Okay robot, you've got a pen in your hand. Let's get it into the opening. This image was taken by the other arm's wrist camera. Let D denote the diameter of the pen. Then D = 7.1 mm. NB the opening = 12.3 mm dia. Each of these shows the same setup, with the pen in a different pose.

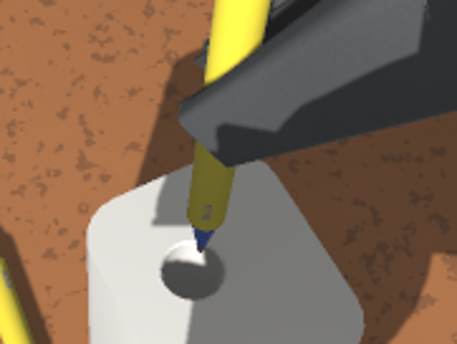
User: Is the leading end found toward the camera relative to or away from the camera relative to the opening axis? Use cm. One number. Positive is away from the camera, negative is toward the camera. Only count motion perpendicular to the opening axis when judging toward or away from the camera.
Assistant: 0.41
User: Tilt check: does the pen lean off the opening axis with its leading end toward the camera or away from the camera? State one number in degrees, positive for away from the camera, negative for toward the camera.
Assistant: 2
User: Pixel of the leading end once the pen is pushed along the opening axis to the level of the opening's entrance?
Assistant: (199, 252)

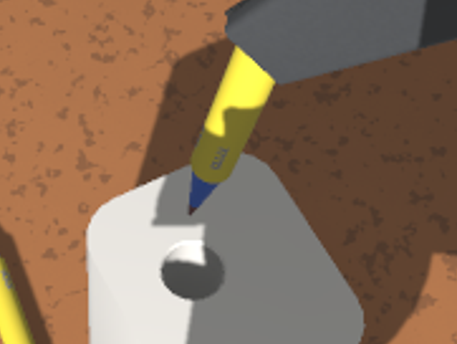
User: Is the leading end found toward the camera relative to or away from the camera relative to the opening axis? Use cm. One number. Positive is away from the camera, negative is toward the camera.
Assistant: 0.03
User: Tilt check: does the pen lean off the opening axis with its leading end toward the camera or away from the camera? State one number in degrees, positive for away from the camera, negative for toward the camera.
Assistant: -2
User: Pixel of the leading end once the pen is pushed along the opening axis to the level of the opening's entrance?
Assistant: (181, 266)

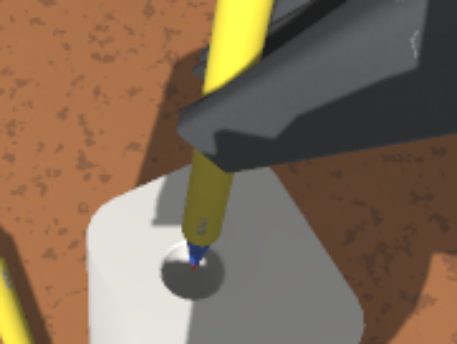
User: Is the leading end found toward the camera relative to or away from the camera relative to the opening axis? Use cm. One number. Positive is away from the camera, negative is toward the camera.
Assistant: 0.00
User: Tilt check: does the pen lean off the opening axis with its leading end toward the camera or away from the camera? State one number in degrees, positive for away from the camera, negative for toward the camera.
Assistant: 0
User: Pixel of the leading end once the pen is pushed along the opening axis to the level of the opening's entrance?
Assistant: (193, 270)

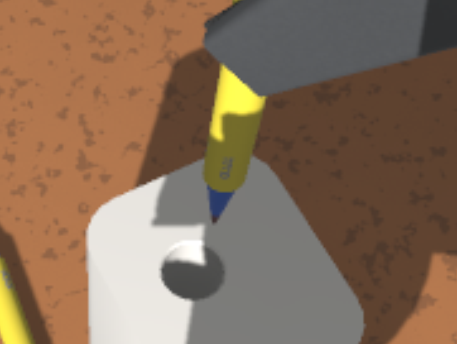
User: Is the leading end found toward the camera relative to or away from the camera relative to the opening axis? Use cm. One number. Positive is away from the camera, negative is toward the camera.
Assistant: -0.04
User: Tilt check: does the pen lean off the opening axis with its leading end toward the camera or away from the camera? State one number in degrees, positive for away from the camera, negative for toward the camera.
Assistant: 0
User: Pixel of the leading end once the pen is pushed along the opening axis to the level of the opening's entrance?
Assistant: (202, 273)

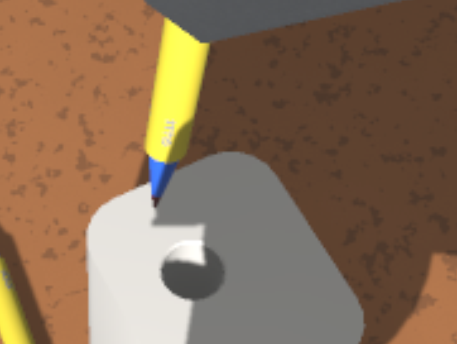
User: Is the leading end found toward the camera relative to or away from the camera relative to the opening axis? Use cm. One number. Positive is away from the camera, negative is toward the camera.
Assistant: 0.15
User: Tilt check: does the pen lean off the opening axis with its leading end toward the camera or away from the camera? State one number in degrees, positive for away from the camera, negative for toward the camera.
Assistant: -8
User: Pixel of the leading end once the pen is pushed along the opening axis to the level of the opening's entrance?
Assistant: (149, 256)

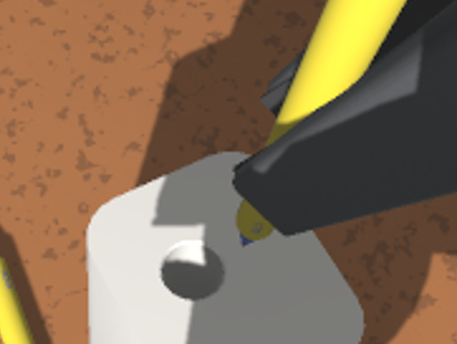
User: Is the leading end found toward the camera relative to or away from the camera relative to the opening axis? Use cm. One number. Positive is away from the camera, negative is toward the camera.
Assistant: 0.38
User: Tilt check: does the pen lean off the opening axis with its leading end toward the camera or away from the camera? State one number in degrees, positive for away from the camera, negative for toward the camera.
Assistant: 13
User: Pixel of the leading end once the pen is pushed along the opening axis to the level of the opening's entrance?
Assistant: (238, 262)

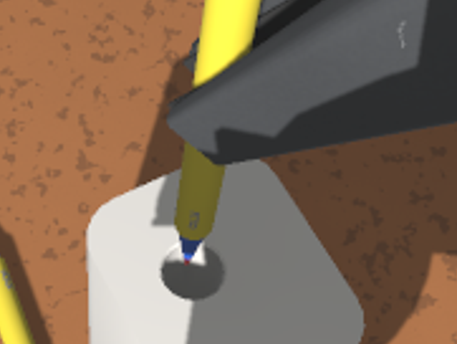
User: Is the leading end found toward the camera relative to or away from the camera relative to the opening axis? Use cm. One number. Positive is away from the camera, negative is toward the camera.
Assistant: 0.06
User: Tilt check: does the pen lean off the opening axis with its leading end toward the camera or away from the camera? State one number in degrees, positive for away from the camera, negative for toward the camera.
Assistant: 0
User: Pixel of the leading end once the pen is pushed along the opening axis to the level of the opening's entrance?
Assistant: (186, 265)

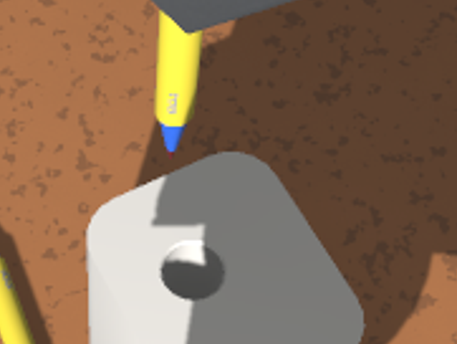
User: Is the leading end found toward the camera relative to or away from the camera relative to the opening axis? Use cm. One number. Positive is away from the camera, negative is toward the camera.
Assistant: 1.94
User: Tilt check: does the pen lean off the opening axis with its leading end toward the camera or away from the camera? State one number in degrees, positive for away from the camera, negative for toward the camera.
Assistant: 1
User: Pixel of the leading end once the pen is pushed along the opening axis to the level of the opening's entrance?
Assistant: (168, 180)
